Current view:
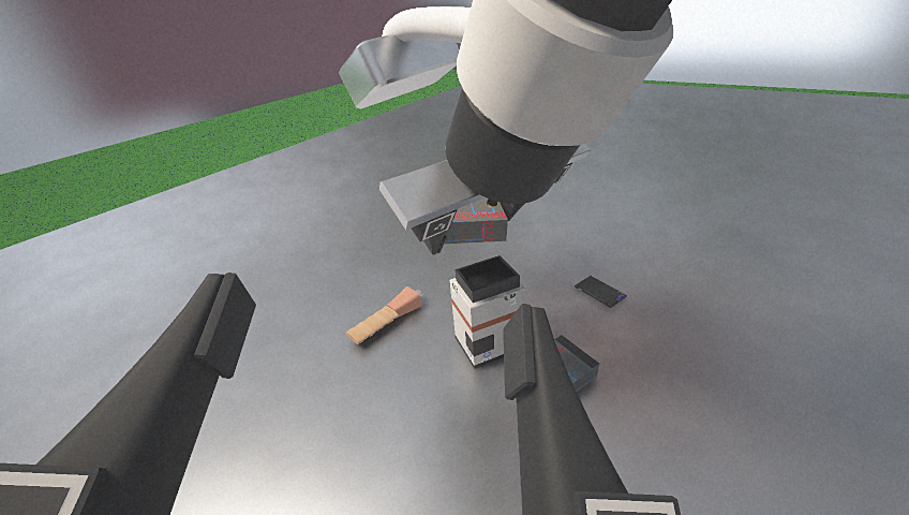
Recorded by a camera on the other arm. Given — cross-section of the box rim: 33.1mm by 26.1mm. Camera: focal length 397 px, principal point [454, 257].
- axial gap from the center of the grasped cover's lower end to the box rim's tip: 31 mm
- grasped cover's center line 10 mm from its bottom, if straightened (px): [468, 215]
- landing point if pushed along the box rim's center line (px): [471, 271]

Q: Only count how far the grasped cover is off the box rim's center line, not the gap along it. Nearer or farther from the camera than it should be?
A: farther

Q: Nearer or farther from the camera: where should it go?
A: nearer
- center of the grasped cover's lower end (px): [469, 230]
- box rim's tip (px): [486, 272]

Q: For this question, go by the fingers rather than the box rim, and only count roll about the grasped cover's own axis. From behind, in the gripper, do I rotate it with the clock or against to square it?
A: against

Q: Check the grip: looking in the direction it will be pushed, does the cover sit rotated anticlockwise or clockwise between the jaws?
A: It sits rotated clockwise between the jaws.

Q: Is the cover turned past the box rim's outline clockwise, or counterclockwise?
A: clockwise

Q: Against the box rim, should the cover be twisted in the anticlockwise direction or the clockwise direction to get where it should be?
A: anticlockwise
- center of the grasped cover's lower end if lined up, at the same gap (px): [485, 231]
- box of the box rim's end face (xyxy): [455, 255, 519, 291]

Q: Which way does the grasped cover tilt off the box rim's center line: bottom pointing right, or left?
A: left
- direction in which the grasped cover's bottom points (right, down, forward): [0.00, 0.85, 0.52]

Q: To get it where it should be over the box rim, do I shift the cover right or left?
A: right

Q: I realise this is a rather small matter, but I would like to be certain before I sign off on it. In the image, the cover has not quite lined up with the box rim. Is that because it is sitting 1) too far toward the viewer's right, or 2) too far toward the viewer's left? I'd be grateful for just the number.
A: 2
